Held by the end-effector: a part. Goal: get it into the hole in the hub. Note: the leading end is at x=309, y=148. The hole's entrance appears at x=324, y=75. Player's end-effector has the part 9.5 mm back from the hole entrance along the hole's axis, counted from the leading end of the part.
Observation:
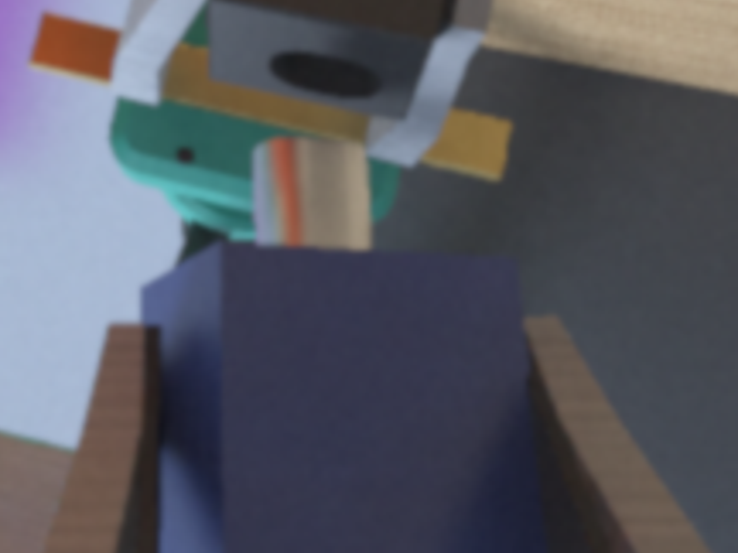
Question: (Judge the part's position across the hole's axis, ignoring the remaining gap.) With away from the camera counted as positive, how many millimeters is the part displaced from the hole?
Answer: 4.3 mm
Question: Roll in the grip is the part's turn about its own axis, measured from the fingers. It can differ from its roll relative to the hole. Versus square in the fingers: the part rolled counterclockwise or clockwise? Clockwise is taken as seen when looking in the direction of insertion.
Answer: Clockwise
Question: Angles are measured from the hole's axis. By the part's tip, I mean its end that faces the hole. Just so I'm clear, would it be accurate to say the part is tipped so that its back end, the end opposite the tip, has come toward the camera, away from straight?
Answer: No
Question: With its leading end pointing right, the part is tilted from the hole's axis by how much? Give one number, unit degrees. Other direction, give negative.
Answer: -14
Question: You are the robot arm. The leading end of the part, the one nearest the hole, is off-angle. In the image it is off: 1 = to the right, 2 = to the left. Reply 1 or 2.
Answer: 2
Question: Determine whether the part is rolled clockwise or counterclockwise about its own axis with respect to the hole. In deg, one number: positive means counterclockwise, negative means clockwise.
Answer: -19
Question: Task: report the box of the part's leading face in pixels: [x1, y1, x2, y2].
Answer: [257, 137, 362, 159]
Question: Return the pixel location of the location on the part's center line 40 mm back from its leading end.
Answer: x=323, y=457
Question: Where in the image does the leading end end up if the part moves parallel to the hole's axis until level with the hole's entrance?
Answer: x=322, y=89
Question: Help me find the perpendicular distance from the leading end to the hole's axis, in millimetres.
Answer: 4.3 mm
